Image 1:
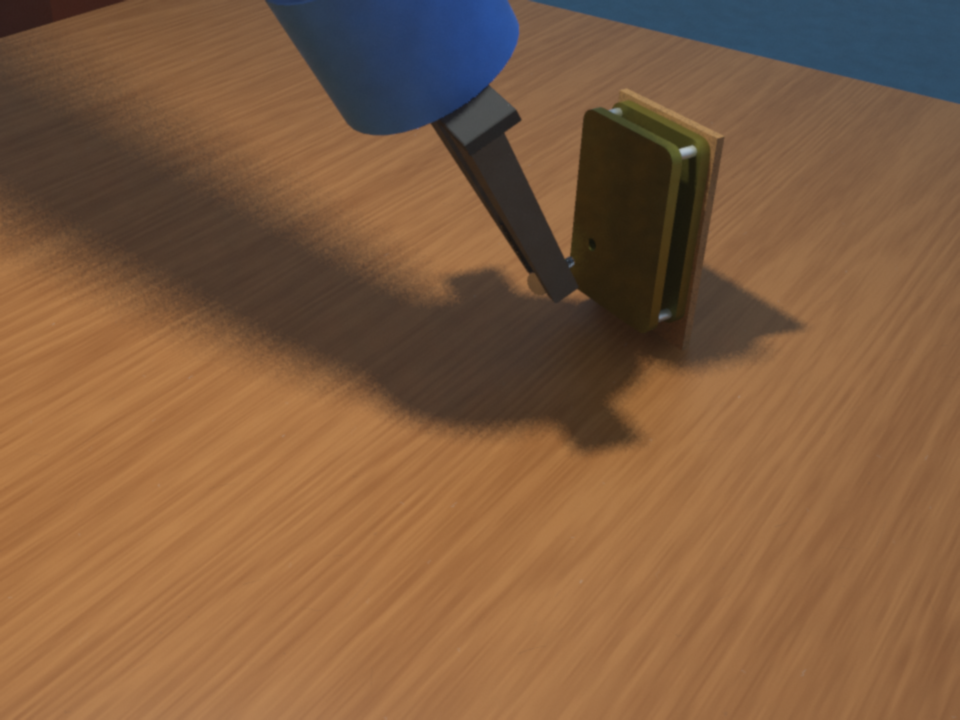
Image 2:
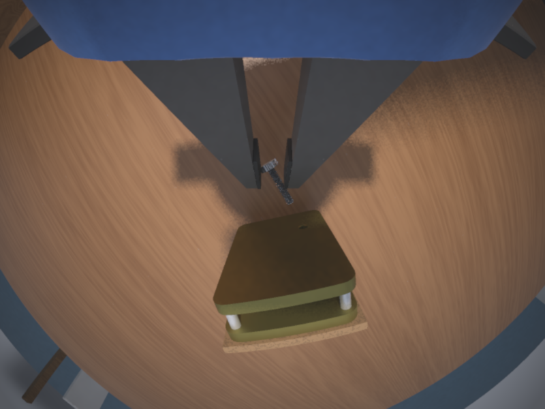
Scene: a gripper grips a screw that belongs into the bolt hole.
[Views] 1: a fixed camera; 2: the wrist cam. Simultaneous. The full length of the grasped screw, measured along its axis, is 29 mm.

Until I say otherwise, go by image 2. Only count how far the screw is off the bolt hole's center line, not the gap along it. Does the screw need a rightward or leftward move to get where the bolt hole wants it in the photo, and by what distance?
Rightward, 4.9 mm

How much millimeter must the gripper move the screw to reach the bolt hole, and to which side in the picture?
4.9 mm to the right

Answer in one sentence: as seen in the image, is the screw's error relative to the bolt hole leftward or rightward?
Its error is leftward.

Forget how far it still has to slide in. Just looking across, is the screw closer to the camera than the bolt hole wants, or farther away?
farther away

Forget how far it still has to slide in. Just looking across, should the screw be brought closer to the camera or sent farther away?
closer

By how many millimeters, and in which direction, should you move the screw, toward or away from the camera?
2.2 mm toward the camera

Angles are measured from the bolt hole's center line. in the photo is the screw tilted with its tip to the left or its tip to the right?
right
